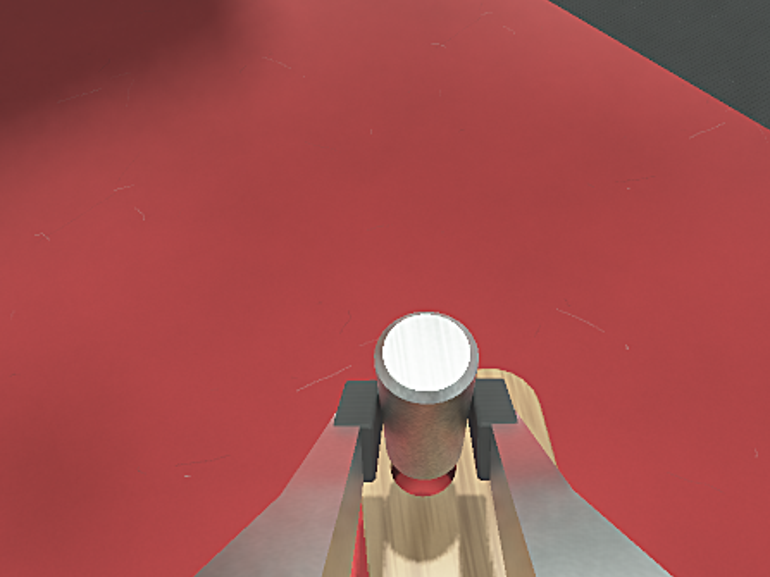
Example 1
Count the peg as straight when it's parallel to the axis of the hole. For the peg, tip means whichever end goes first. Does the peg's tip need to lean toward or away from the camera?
It needs to lean toward the camera.
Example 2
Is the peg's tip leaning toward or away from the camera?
It's leaning away from the camera.
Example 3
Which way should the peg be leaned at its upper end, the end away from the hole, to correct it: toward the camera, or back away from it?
Back away from it
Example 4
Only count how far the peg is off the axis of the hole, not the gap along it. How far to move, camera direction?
6.3 mm away from the camera.
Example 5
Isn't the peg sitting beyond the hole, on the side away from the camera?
No
